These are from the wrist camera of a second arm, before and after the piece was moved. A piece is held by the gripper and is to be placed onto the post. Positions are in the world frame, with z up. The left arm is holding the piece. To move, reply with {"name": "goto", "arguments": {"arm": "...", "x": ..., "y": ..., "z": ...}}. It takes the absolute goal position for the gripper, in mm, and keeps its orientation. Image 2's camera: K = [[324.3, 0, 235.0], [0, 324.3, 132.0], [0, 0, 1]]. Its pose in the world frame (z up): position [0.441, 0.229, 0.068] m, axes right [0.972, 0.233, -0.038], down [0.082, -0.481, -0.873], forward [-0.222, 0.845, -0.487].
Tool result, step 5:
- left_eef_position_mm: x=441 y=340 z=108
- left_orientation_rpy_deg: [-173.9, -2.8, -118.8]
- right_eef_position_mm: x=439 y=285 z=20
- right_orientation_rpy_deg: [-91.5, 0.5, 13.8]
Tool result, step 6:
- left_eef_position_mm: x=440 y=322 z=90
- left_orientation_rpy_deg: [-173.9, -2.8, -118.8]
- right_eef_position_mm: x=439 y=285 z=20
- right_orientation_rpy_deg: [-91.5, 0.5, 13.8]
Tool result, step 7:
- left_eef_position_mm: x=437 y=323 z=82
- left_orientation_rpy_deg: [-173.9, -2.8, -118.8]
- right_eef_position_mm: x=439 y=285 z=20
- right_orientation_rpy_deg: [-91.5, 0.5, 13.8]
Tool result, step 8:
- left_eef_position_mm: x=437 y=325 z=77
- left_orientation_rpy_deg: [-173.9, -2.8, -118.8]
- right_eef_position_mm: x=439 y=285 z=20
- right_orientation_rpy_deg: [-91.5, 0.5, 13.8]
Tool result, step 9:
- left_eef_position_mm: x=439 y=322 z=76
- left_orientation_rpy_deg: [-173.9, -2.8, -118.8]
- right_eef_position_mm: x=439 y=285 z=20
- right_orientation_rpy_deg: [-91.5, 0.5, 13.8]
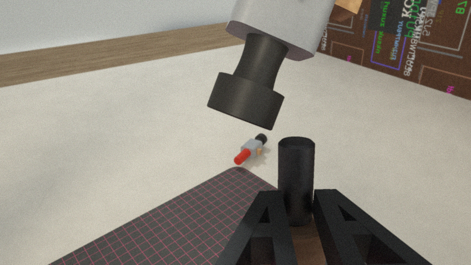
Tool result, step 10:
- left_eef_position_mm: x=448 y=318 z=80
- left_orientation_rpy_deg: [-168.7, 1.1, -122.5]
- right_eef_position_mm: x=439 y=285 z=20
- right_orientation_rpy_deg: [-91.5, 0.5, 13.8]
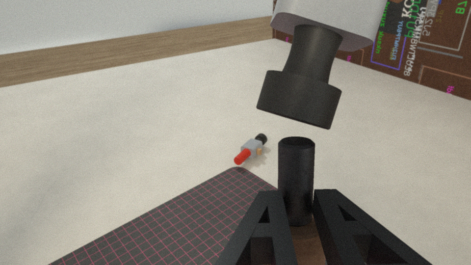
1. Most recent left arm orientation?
[-168.7, 1.1, -122.5]

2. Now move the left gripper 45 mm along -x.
{"name": "goto", "arguments": {"arm": "left", "x": 403, "y": 318, "z": 80}}

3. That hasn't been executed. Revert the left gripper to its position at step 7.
{"name": "goto", "arguments": {"arm": "left", "x": 437, "y": 323, "z": 82}}
